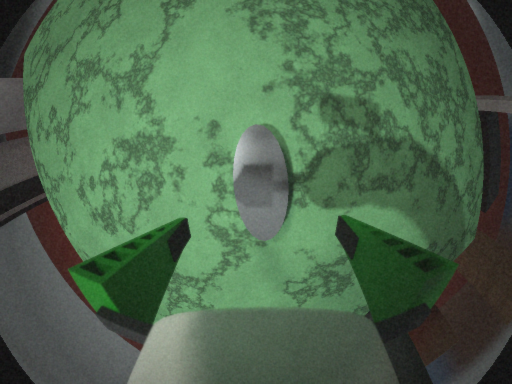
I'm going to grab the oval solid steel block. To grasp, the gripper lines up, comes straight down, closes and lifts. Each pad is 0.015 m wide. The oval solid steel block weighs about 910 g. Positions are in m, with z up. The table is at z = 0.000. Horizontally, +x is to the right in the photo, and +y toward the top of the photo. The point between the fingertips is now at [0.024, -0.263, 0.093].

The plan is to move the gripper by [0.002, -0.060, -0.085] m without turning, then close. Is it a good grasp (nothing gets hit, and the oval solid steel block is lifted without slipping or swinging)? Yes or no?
No
